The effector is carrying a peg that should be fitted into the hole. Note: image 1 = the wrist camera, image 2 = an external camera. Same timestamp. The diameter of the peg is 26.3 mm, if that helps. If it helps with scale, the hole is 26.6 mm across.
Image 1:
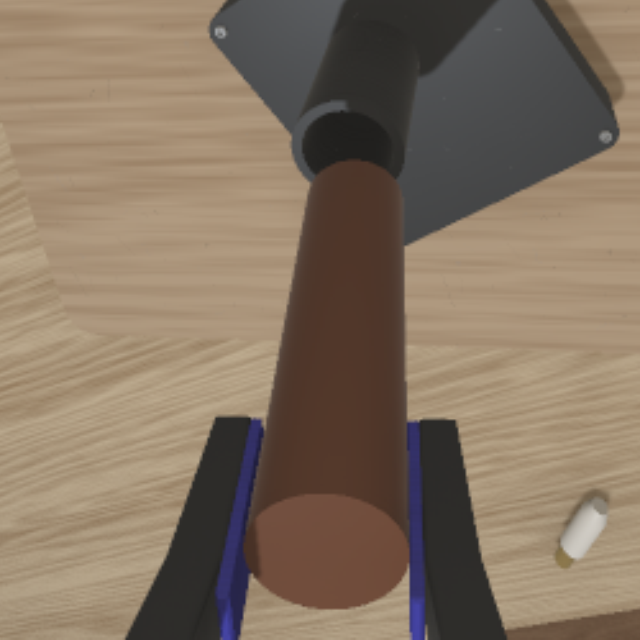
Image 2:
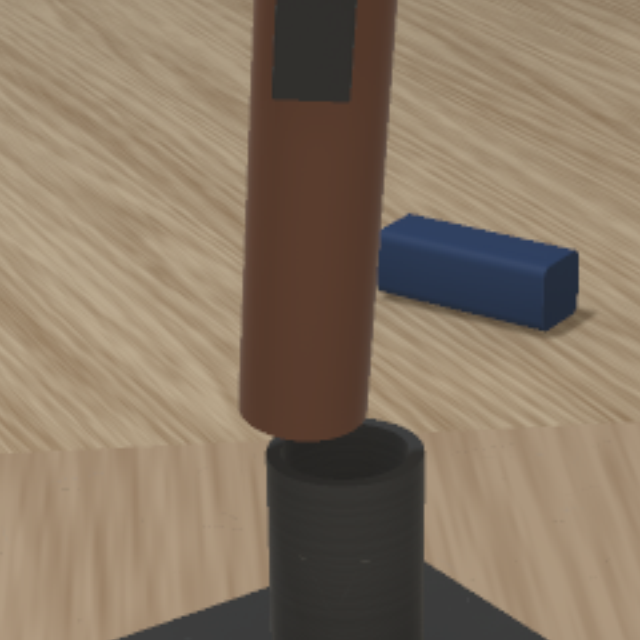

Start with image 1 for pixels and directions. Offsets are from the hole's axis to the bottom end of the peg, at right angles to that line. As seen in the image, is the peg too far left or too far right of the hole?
Too far right
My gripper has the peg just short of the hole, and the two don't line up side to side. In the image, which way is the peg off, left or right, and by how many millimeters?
Right, 5.5 mm
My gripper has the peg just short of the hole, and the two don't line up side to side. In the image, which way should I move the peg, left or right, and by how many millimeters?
Left, 5.5 mm
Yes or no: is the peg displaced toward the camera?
No
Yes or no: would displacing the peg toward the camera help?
Yes
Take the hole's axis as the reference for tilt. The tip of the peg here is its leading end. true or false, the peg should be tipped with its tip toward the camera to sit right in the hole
true
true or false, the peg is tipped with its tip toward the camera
false
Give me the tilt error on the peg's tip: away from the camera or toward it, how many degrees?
Away from the camera, 5°
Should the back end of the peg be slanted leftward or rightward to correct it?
It should be slanted leftward.
